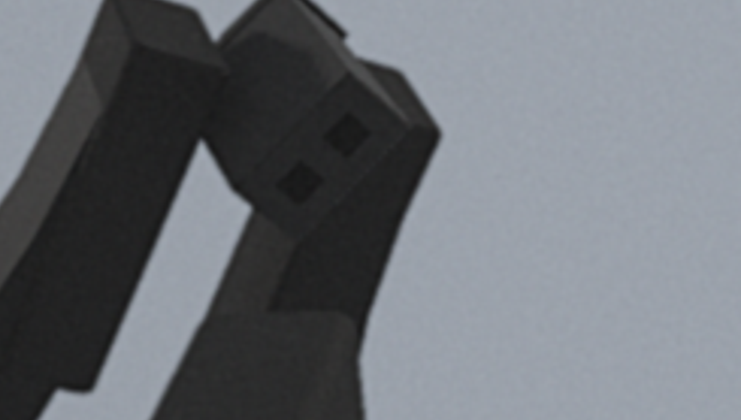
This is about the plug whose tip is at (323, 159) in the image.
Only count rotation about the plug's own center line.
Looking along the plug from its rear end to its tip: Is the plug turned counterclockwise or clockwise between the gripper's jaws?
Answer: counterclockwise
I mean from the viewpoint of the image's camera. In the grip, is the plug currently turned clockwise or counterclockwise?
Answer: clockwise
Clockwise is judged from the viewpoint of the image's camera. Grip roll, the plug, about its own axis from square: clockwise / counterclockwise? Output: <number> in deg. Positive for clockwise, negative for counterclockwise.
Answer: 24
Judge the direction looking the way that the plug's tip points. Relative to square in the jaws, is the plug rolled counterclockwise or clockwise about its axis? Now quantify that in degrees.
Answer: counterclockwise, 24 deg
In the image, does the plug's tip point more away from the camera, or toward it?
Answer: toward
